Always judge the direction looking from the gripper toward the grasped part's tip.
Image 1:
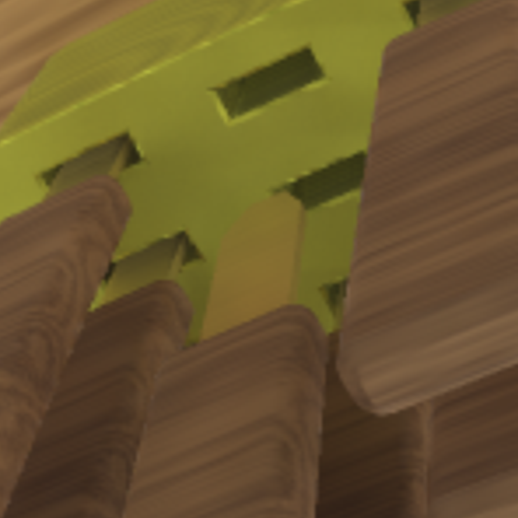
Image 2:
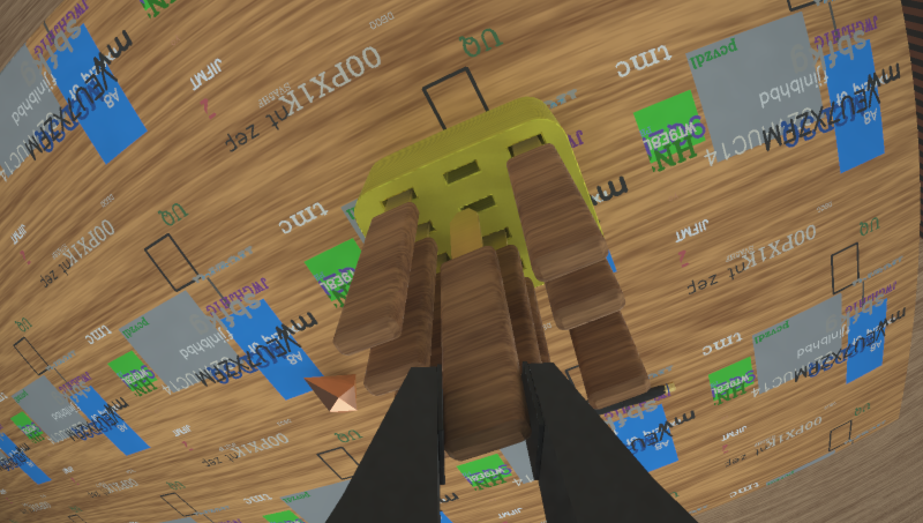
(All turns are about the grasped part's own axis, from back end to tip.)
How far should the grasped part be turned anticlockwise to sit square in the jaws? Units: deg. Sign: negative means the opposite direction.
-24

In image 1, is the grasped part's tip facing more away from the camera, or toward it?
Away

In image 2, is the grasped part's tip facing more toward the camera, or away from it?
Away
